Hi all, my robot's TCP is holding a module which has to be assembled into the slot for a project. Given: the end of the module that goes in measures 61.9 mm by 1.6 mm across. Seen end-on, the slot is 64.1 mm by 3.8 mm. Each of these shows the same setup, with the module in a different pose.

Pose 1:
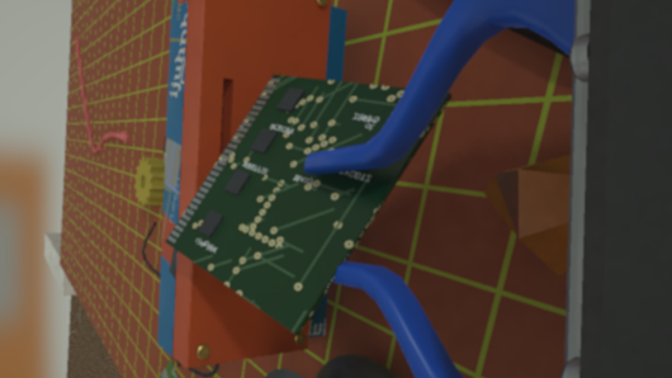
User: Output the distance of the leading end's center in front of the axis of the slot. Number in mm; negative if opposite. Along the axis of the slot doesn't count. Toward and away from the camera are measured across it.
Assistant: 4.0
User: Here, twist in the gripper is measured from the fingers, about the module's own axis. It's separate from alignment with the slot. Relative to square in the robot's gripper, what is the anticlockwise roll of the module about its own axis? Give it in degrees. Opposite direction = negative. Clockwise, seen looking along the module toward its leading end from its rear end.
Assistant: -26
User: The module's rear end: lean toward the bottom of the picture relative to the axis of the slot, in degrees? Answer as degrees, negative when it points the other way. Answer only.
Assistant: 17
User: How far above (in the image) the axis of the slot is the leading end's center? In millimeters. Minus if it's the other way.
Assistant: 6.1
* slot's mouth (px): (223, 178)

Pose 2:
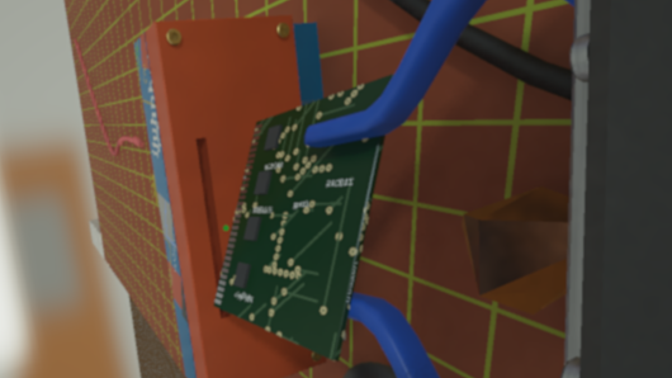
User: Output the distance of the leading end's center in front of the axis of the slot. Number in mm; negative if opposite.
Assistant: -2.0
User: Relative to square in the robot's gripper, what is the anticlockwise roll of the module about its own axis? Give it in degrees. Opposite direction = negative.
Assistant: -14
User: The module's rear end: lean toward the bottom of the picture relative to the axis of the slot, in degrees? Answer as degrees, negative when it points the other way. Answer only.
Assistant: -5
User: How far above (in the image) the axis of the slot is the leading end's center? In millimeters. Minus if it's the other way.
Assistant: 7.5
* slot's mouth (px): (213, 230)

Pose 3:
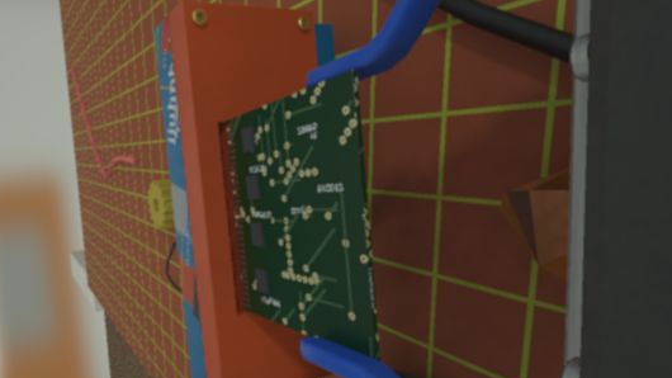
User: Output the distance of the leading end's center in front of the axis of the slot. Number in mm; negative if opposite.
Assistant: -0.5
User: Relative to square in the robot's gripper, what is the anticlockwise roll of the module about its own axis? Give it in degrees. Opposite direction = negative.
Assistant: 8
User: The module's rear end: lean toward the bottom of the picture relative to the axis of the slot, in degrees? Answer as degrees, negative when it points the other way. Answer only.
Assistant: 0
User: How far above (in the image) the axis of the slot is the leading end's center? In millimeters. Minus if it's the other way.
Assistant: 1.0
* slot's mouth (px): (232, 219)

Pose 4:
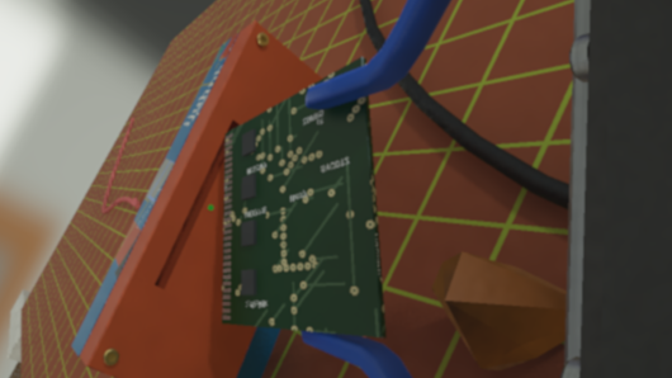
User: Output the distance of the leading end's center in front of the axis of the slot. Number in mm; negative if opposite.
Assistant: -3.3
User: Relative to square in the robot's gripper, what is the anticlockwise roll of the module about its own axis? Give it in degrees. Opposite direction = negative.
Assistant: -9
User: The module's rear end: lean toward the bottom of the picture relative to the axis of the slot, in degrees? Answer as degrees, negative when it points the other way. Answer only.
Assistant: -9
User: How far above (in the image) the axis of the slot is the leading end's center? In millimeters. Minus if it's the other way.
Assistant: -8.0
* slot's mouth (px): (199, 201)

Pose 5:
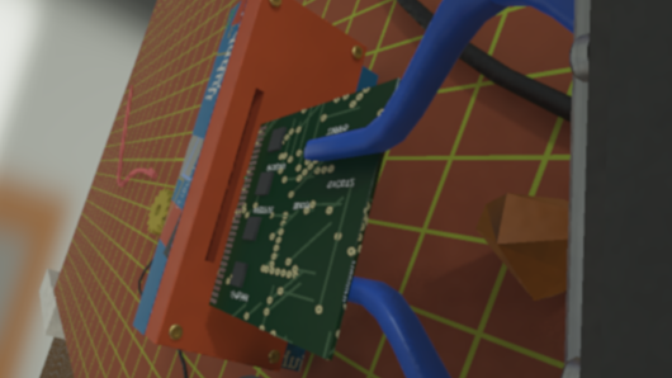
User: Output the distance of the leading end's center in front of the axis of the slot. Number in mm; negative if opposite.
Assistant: 5.8
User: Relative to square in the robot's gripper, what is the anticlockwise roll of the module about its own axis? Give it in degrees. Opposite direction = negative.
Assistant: -17
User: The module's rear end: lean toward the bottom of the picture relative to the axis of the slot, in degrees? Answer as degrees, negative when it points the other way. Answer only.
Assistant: 0
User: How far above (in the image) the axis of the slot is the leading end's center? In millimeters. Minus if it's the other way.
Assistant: -13.2
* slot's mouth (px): (235, 174)

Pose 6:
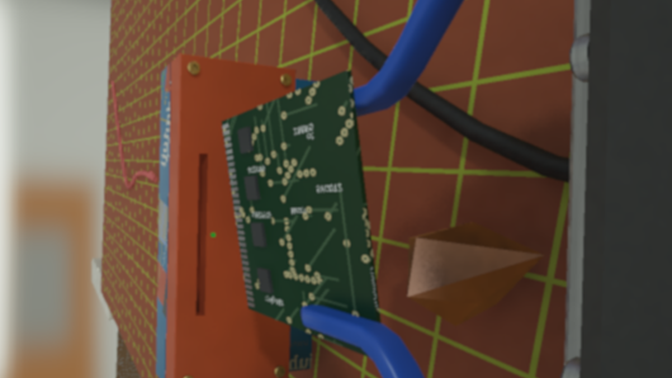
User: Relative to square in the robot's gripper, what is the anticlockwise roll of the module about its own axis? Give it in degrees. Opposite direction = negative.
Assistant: 11
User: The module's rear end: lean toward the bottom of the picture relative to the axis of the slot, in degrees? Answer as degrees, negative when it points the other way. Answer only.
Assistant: 0
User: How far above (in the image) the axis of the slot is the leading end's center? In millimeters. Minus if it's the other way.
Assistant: 7.8
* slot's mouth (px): (201, 234)

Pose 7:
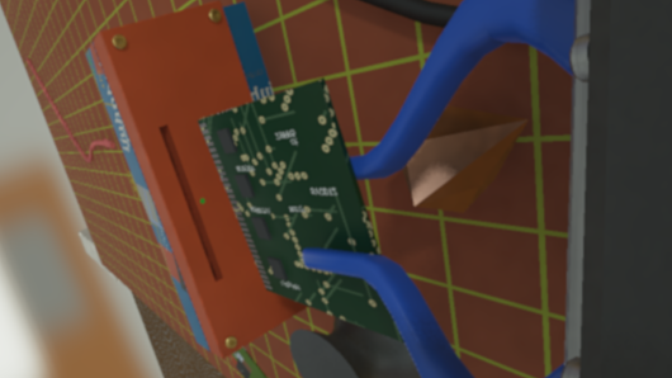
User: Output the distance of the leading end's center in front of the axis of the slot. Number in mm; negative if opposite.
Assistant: -2.6
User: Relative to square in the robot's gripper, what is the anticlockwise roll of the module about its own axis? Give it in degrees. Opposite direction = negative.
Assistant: 28
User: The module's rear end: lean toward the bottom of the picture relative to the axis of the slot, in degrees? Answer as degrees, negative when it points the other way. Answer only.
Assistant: 3
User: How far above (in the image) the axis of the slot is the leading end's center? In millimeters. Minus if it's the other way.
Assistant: -1.1
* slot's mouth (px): (192, 205)

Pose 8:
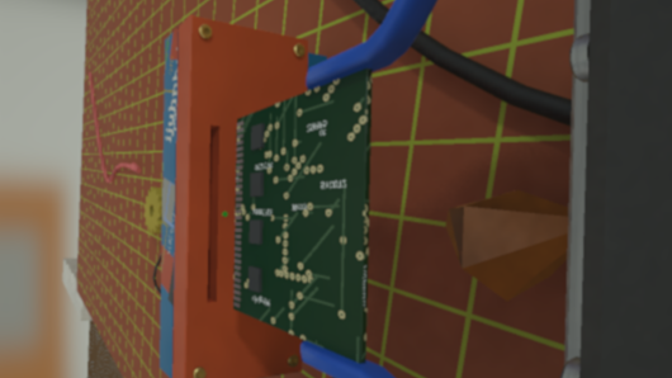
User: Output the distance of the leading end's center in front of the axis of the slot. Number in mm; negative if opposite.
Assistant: 0.0
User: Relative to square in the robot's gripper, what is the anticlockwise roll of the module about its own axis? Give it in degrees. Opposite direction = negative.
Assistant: 0
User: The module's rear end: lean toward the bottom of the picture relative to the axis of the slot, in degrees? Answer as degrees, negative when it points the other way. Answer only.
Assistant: 0
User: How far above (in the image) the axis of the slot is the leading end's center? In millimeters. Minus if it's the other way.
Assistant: 0.0
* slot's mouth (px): (213, 214)
